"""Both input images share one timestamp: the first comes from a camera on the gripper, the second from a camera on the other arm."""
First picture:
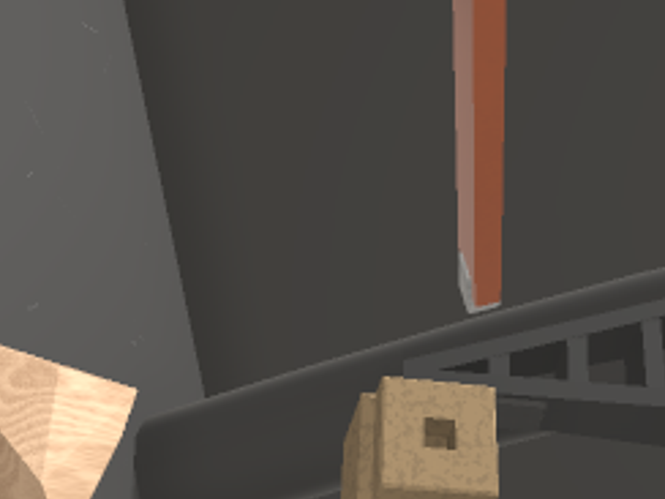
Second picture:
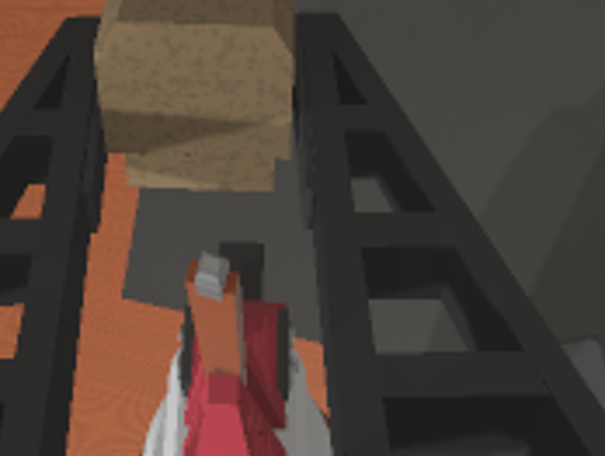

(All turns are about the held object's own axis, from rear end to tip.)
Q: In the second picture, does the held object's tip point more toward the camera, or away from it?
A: toward
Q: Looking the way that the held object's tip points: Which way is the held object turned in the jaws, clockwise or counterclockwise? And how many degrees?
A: counterclockwise, 14°
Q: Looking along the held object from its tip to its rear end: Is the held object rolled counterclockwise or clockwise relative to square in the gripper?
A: clockwise
